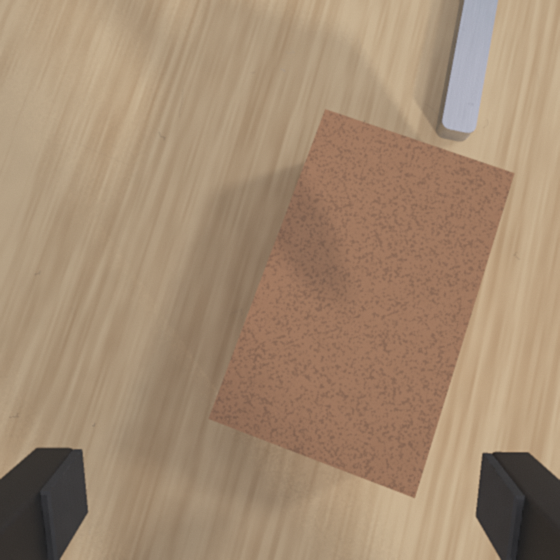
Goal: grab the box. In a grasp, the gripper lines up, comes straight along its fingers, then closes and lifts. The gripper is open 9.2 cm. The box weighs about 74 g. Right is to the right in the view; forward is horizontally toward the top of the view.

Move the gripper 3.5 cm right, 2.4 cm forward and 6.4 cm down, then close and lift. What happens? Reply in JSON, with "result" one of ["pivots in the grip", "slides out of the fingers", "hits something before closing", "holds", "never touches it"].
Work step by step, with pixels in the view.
Open fingertips: [254, 364] and [494, 366]
Their height above the table: 0.8 cm
Way in: a finger hits the box at [245, 433].
Answer: {"result": "hits something before closing"}

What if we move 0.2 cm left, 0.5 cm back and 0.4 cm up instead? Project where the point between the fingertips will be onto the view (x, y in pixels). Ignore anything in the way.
[271, 510]

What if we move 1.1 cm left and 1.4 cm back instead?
[232, 546]
